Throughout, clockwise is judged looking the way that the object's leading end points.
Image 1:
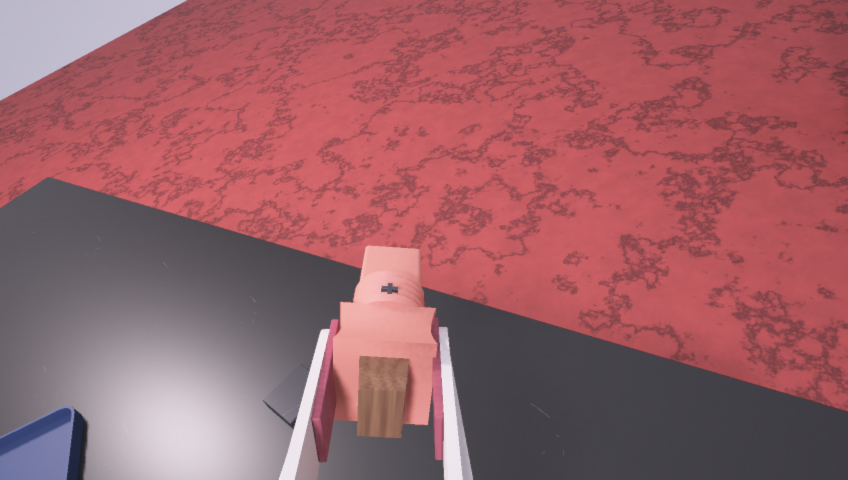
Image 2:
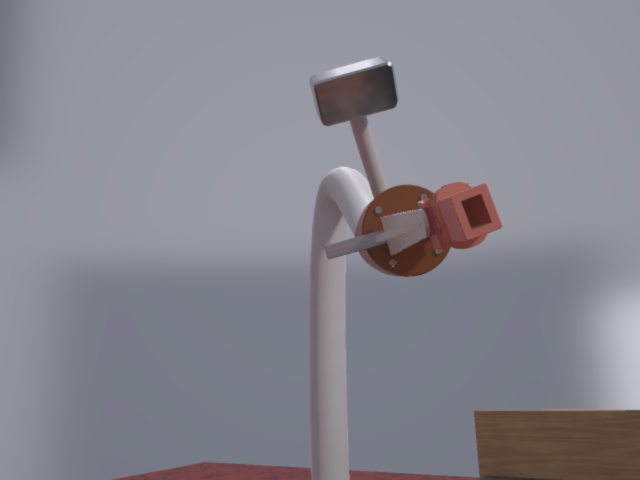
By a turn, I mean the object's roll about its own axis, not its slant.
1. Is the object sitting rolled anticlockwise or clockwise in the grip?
clockwise
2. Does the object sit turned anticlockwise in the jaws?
no
